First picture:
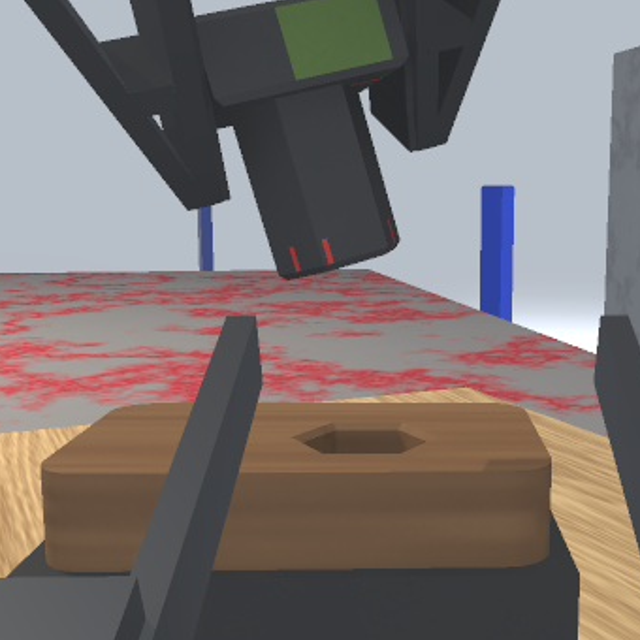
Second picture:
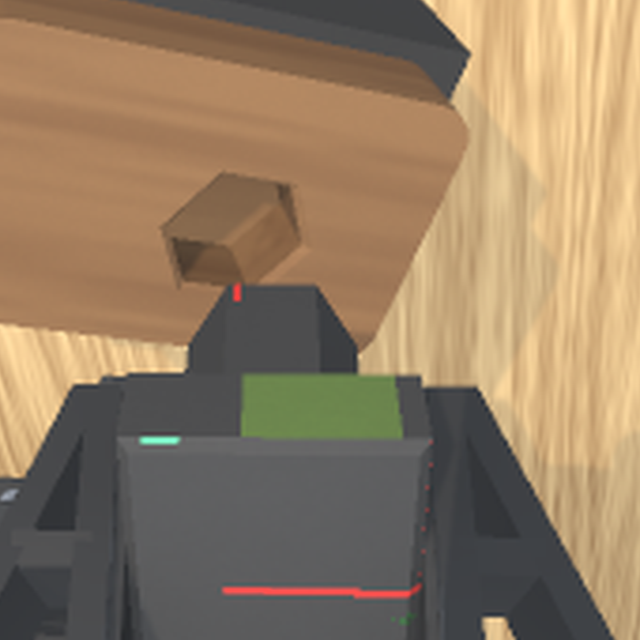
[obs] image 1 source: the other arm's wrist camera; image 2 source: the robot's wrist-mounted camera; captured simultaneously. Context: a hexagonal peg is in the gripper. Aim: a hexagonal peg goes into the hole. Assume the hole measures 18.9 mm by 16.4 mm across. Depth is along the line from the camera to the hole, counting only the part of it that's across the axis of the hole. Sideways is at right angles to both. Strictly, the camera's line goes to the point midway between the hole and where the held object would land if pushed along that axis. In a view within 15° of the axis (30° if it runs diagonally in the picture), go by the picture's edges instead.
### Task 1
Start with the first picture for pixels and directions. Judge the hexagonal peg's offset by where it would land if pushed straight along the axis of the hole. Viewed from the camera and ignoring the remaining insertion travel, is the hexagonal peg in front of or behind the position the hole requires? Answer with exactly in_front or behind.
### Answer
behind
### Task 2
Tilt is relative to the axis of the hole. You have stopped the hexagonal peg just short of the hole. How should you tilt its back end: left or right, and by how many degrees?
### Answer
Right, 15.9°
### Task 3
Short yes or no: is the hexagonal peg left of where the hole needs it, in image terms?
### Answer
Yes
